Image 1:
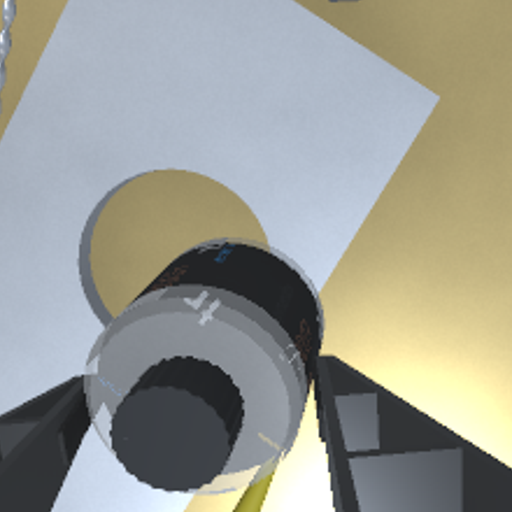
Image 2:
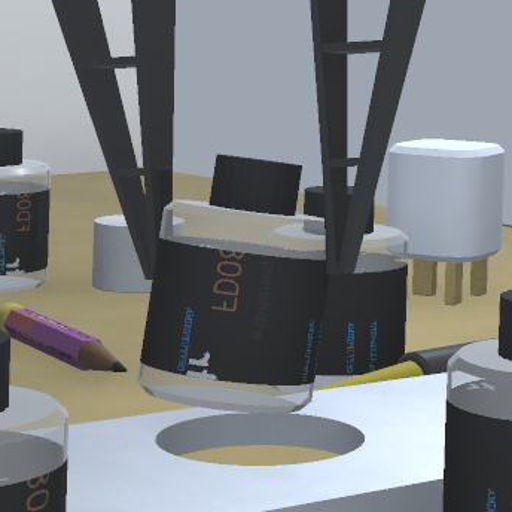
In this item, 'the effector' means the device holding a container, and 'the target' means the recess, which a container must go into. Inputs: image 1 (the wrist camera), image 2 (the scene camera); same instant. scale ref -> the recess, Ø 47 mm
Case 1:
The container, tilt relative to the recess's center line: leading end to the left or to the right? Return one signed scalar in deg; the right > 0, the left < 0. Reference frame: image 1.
3

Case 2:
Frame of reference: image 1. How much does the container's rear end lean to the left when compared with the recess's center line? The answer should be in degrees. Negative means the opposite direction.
3

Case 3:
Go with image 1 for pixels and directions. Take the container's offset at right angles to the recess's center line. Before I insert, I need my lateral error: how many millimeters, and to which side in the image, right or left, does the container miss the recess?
16 mm, right

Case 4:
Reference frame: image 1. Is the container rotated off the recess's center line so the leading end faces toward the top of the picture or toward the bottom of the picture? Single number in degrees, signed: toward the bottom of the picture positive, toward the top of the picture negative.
-8

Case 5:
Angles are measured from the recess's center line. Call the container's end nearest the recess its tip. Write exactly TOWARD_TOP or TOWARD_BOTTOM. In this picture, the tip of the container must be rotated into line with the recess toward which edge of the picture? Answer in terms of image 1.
TOWARD_BOTTOM

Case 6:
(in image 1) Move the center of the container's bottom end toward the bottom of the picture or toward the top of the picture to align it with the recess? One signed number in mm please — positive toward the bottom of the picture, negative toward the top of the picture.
-11
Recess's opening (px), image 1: (175, 268)
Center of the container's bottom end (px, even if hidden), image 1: (240, 318)
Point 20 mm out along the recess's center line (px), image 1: (152, 283)
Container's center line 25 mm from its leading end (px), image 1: (214, 362)
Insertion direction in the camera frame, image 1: [0.01, -0.24, 0.97]
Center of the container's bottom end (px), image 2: (223, 398)
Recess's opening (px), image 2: (261, 437)
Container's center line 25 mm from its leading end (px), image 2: (239, 291)
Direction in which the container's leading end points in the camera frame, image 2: [-0.13, 0.99, -0.11]
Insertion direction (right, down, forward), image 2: [-0.03, 1.00, 0.00]
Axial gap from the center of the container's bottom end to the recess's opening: 5 mm
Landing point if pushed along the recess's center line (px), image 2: (223, 418)
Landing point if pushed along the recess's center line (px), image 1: (243, 313)

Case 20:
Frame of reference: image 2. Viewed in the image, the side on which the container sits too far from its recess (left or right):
Left
